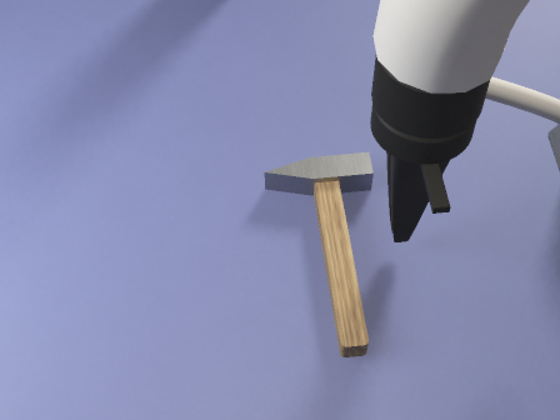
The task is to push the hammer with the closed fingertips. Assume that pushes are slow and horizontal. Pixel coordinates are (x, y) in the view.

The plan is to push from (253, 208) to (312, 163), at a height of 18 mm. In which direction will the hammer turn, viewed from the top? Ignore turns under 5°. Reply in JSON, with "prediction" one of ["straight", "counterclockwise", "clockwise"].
{"prediction": "clockwise"}
